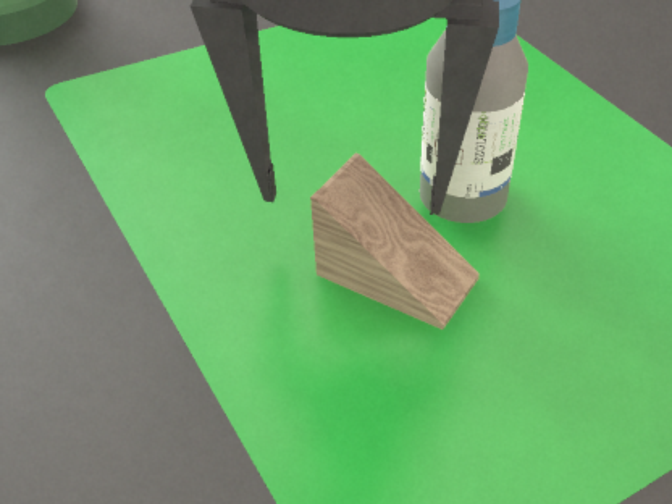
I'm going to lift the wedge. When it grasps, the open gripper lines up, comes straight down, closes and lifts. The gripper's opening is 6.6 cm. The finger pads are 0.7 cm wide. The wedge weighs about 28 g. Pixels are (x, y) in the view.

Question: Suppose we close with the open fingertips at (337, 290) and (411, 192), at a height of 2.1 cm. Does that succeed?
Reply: Yes.
